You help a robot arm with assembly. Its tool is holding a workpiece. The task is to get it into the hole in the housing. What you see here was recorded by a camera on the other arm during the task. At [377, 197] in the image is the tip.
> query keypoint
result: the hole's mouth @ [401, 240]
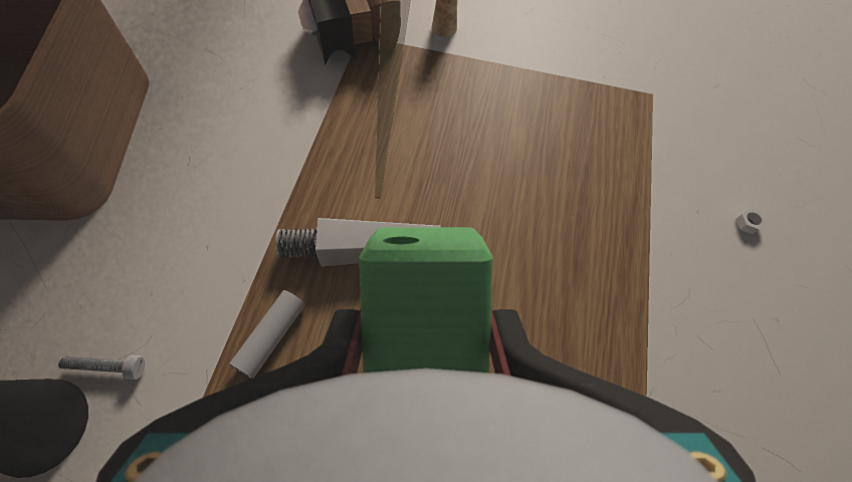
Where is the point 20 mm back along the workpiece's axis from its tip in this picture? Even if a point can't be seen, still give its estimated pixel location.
[385, 106]
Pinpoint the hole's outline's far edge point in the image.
[400, 236]
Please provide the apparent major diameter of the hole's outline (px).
37
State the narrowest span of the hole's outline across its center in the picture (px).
8
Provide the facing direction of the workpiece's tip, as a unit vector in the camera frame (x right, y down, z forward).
[-0.12, 0.96, 0.26]
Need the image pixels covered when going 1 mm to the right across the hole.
3.9
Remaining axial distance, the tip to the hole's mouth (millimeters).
12 mm
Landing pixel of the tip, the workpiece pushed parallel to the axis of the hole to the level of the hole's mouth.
[378, 251]
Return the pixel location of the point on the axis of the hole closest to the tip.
[400, 191]
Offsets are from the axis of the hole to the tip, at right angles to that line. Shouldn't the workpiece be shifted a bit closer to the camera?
No
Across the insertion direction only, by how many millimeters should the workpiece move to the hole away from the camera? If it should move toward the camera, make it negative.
+12 mm
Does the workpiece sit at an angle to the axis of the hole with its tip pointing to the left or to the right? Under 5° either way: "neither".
Left
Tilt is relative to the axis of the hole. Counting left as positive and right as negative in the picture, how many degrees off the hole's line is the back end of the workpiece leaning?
-6°
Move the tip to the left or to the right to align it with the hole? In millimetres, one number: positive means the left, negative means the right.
-5
